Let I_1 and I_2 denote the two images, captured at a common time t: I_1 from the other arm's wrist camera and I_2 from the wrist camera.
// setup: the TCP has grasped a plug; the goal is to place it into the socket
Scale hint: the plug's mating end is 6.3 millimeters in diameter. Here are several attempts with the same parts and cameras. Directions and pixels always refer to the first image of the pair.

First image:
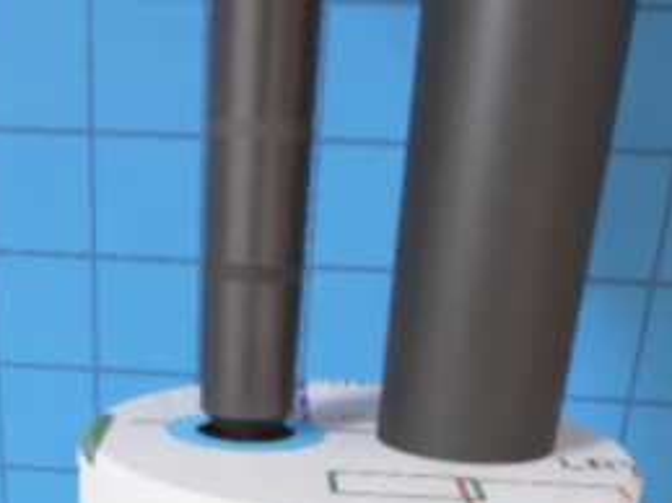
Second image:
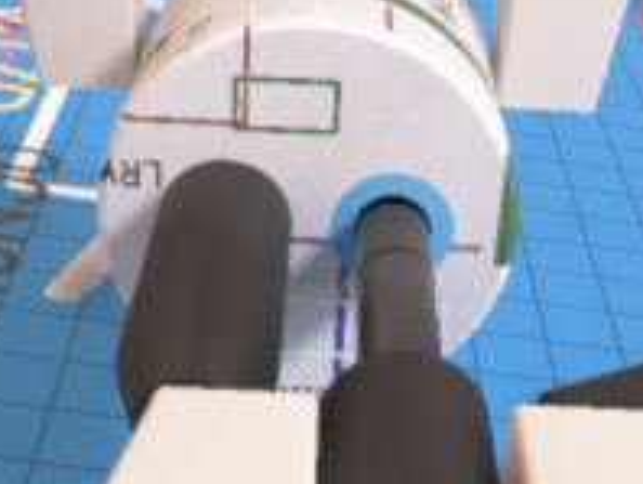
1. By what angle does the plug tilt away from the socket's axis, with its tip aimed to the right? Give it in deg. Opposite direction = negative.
0
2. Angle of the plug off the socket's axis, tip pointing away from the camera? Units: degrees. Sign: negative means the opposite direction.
0
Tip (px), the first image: (246, 422)
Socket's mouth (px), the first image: (245, 431)

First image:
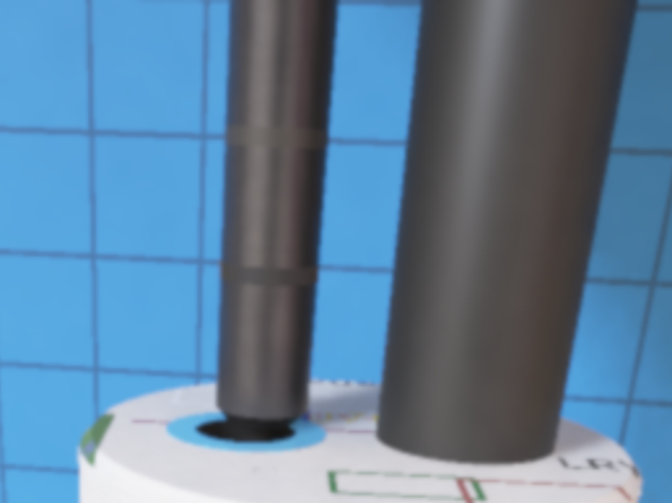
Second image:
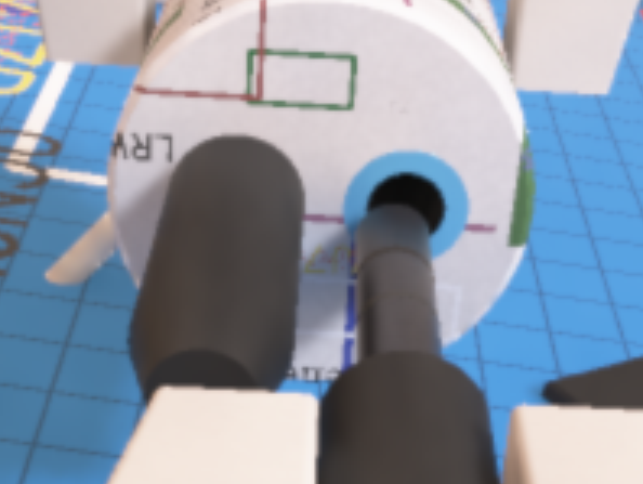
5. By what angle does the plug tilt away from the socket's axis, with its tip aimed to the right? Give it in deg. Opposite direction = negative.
0
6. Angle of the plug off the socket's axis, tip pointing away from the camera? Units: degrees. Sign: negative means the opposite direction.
0
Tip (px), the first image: (261, 421)
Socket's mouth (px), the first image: (245, 431)

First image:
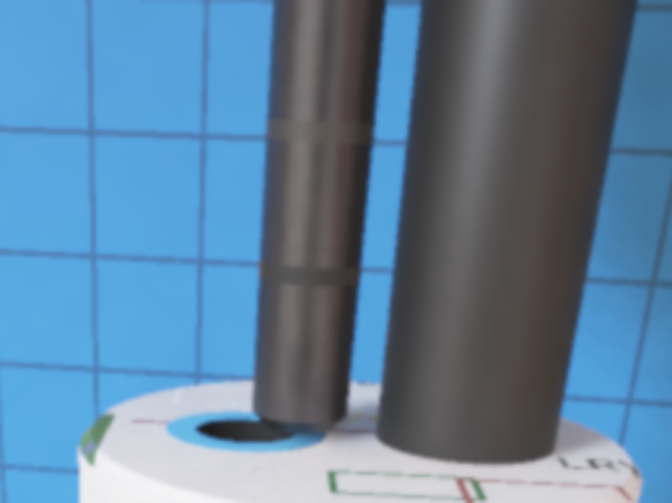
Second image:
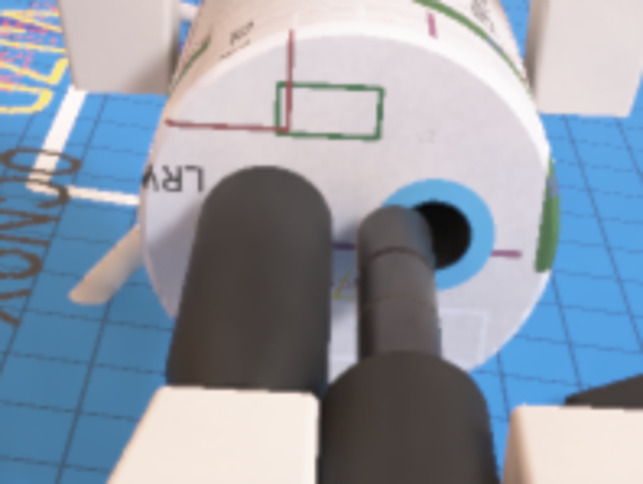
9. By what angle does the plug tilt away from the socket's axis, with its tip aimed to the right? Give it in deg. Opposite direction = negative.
0
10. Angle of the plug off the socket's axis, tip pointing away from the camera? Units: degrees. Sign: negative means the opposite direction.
0
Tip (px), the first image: (298, 426)
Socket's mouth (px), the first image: (245, 431)

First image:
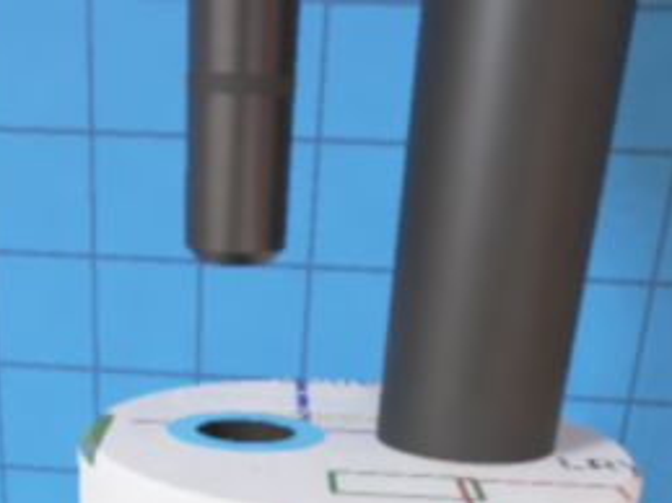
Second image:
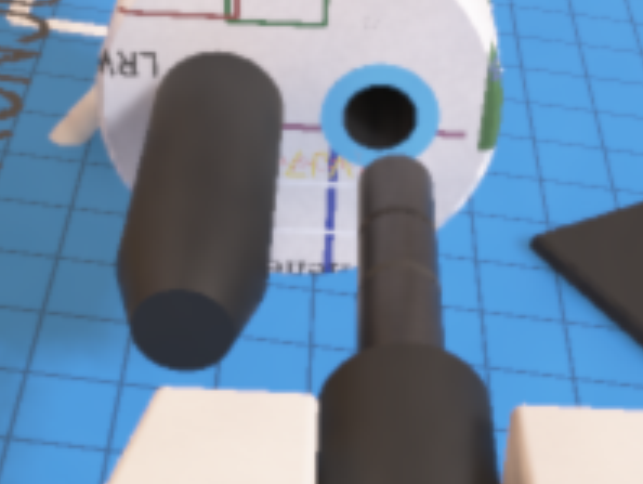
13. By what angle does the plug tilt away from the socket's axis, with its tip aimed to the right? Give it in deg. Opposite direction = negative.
0
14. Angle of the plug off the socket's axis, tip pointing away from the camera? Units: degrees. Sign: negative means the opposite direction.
2
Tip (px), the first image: (234, 262)
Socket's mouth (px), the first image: (245, 431)

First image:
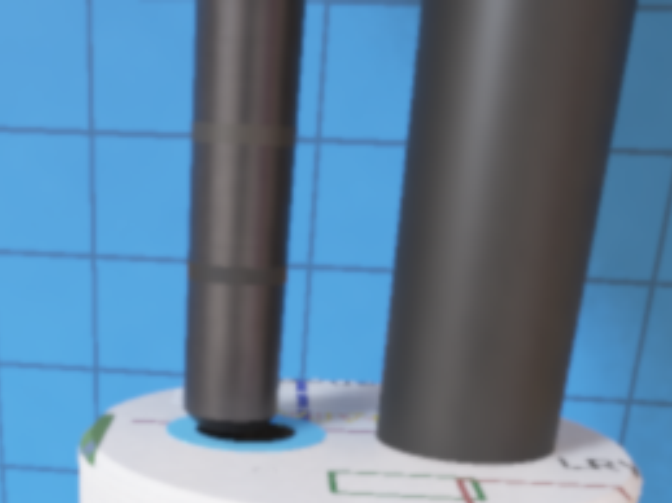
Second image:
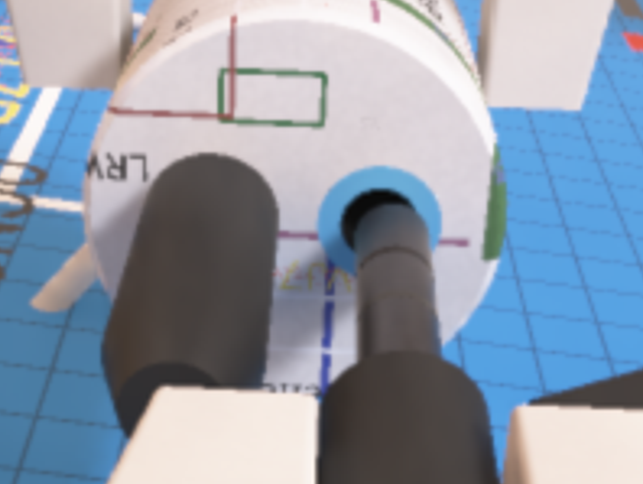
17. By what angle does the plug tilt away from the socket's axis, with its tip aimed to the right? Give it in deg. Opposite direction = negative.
-1
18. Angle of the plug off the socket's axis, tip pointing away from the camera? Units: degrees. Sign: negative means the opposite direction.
-1
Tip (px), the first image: (229, 424)
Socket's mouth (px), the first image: (245, 431)
